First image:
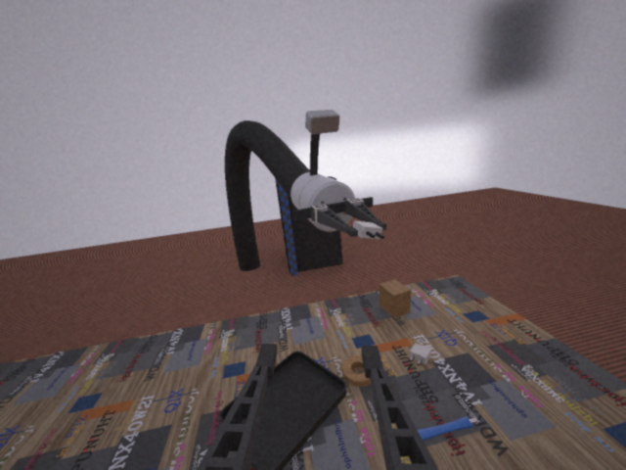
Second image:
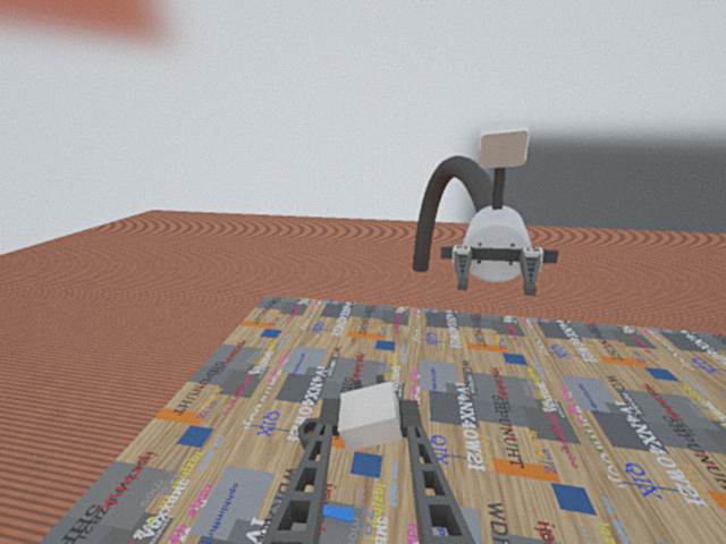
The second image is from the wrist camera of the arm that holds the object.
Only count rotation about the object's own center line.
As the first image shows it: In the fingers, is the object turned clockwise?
Yes
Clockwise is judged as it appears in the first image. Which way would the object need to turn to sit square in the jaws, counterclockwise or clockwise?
Counterclockwise
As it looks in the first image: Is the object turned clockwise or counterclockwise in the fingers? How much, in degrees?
17 degrees clockwise
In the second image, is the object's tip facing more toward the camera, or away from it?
Away
